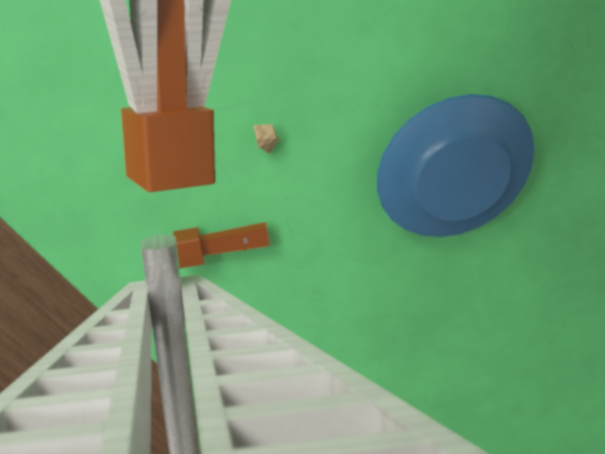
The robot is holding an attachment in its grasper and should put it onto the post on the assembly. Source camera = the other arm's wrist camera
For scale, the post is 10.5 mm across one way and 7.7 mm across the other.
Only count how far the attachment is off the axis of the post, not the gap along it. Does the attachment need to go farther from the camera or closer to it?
Closer to the camera, by 18 mm.

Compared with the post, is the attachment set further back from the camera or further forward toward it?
Further back

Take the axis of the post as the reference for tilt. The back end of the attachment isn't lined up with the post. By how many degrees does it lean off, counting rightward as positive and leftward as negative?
+4°

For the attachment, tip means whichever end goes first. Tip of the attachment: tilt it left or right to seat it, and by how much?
Right by 4°

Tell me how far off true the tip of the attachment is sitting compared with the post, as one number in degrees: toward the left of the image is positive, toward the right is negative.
4°

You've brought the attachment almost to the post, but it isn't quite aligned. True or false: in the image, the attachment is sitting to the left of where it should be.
False

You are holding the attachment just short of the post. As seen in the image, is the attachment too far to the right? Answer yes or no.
Yes
